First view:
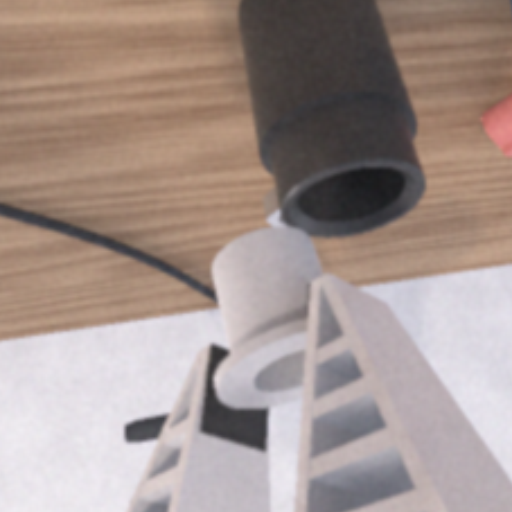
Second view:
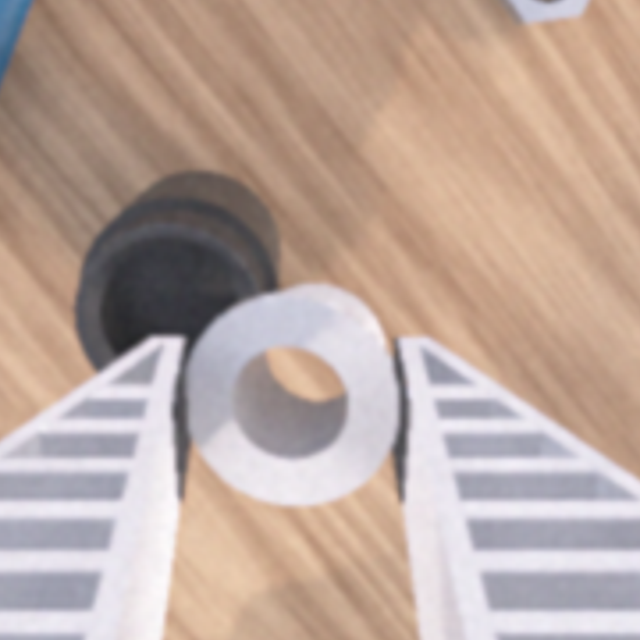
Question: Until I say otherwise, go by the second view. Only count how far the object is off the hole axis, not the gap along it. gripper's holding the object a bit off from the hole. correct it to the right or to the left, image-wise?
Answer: to the left

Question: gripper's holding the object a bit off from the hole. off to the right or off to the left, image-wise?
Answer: to the right

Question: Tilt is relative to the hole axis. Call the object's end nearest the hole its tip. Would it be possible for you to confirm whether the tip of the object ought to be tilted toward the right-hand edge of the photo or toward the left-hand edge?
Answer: It ought to be tilted toward the left-hand edge.

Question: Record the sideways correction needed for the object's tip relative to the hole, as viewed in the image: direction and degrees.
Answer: Left, 10°

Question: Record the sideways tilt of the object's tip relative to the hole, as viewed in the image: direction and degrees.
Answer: Right, 10°
